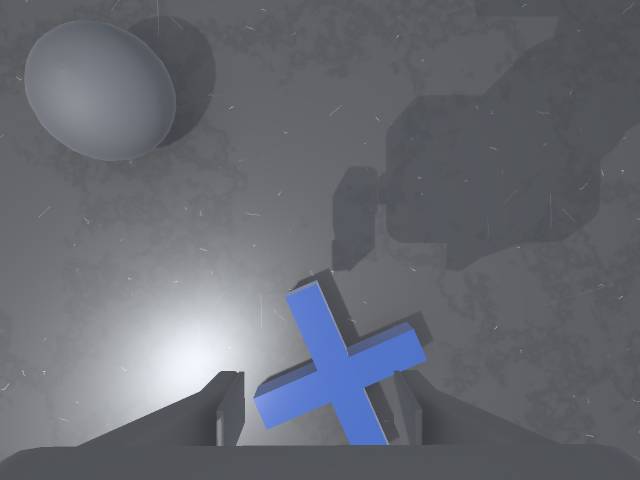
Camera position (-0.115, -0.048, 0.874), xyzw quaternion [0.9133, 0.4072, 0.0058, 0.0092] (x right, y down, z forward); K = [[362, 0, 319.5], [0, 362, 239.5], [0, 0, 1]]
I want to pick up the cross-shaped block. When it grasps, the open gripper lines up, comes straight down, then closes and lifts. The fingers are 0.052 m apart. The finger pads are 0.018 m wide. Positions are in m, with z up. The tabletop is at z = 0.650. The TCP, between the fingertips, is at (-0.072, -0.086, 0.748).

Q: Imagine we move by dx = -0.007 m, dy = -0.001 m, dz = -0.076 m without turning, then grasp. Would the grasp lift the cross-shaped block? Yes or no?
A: No

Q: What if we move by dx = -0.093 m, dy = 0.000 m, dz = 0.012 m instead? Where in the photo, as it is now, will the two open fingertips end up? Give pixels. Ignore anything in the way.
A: (34, 194) and (202, 193)

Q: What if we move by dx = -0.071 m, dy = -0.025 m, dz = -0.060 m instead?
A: (139, 273) and (240, 273)
